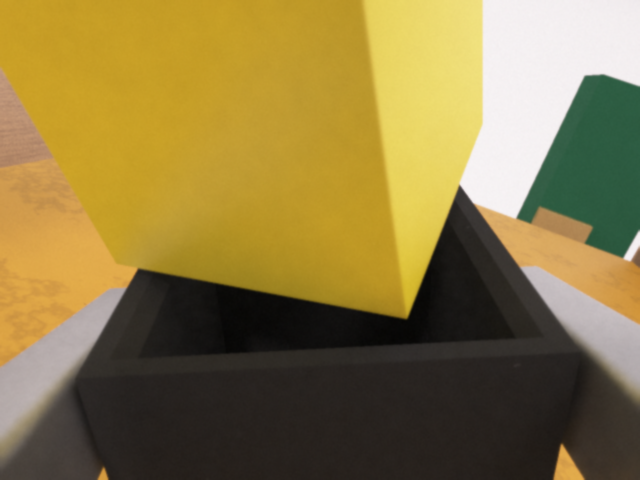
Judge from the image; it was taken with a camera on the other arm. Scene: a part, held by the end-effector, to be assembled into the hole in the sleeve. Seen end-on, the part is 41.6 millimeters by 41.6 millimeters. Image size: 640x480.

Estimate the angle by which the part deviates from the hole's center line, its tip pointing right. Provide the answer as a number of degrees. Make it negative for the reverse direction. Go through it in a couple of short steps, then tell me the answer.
Tip at (312, 194)
20 mm back along its center line: (280, 65)
If it were straight, that would be at (304, 53)
The difference has a component of 23.7 px left
At about 7.77 px/mm, that's 23.7 / 7.77 = 3.1 mm
Its rear end leans asin(3.1 / 20) = 9° that way, so its tip points right
Answer: 9

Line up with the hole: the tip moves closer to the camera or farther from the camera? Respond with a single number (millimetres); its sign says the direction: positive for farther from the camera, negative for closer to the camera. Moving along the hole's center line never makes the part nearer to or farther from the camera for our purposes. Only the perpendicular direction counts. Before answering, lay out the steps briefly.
Tip at (312, 194), hole at (321, 247)
Gap along the axis ≈ 7.7 mm
Pushed straight in, it lands at (315, 240)
Its miss has a component of 7.6 px farther from the camera
Scale that way ≈ 2.98 px/mm
Offset = 7.6 / 2.98 = 2.6 mm
Answer: -2.6

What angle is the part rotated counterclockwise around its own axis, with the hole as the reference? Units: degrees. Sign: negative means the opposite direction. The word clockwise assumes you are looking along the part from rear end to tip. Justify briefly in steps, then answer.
Across its tip, its midline runs from (205, 184) to (445, 206)
Matched to the hole, that would run from (184, 218) to (445, 169)
So it's rolled about 27° clockwise
Answer: -27

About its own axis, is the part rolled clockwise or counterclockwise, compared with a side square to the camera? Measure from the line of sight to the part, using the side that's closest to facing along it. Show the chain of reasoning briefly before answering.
Across its tip, its midline runs from (205, 184) to (445, 206)
Square to the camera, that would run from (183, 226) to (442, 162)
So it's rolled about 32° clockwise
Answer: clockwise

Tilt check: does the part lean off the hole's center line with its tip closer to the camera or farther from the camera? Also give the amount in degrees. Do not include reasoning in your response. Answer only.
farther, 12°

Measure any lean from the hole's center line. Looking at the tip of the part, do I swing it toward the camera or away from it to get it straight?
Toward
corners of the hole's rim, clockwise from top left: (201, 199), (435, 187), (520, 327), (132, 347)
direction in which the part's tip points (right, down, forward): [0.19, 0.76, 0.62]
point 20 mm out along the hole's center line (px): (314, 116)
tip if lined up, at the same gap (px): (319, 200)
